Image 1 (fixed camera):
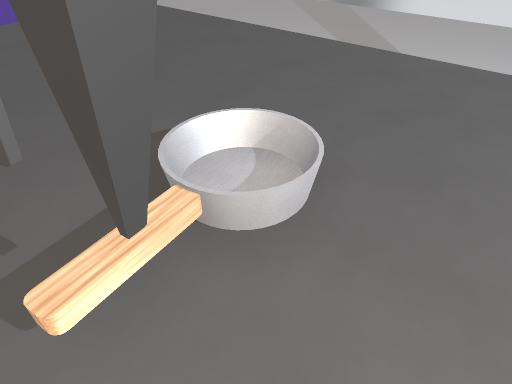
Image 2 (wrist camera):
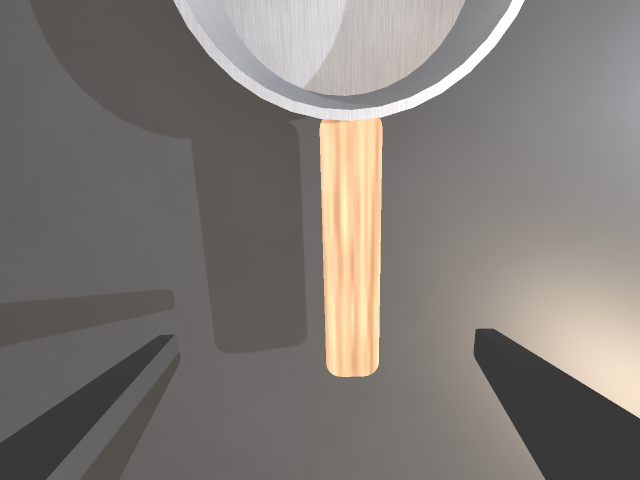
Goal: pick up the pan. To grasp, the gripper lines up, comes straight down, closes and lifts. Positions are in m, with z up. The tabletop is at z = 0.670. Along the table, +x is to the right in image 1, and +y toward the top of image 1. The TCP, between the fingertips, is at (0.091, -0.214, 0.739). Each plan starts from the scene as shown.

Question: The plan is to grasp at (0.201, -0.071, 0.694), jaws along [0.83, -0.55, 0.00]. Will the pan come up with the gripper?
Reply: No.

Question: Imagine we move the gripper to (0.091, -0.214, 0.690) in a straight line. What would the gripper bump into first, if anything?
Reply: Nothing

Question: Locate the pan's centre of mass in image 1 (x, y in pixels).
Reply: (235, 176)

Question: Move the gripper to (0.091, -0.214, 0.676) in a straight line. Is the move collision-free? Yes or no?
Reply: Yes
